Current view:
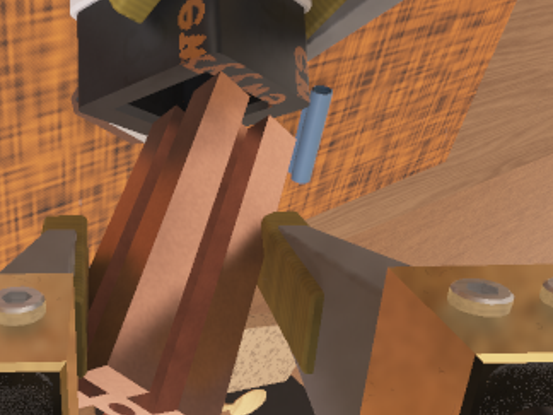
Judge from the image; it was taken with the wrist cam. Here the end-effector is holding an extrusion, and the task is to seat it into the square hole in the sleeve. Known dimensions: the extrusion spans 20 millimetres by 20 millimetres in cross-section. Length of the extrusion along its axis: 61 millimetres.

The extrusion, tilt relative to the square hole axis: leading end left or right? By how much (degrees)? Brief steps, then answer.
Leading end at [222, 130]
50 mm back along its center line: [144, 348]
If it were straight, that would be at [233, 389]
The difference has a component of 81.9 px left
At about 5.88 px/mm, that's 81.9 / 5.88 = 13.9 mm
Its tail end leans asin(13.9 / 50) = 16° that way, so its leading end points right
So: 16° right
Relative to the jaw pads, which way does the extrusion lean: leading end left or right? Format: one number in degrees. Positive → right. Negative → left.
21
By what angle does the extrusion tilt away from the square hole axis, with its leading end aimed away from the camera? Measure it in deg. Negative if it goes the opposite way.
28
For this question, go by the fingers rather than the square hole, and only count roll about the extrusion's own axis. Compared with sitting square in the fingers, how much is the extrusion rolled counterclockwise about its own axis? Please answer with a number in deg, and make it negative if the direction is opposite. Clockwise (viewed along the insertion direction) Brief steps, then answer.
Across its leading end, its midline runs from [184, 98] to [257, 161]
Square in the fingers, that would run from [172, 118] to [272, 143]
So it's rolled about 35° clockwise
So: -35
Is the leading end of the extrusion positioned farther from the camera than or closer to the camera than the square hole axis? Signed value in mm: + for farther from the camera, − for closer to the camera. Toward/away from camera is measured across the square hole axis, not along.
-8.1
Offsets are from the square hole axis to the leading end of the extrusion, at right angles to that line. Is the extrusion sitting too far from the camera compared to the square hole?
No
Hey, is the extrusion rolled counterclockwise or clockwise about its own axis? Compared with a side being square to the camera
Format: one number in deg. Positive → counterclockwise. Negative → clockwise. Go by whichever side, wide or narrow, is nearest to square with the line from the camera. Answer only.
-29
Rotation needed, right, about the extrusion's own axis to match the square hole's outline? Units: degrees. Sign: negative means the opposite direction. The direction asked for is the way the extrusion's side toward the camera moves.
14
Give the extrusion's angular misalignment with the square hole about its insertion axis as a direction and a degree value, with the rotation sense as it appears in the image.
anticlockwise 14 deg
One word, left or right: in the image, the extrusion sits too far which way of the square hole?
right
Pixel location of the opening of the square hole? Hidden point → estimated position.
[193, 107]
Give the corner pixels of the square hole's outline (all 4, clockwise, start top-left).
[123, 108], [204, 76], [264, 106], [184, 132]
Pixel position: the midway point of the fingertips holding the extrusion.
[170, 246]
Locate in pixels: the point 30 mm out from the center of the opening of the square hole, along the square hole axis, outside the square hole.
[199, 248]
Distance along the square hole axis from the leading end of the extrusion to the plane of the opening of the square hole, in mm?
8.4 mm
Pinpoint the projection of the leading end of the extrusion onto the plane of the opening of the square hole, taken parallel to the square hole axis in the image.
[220, 89]
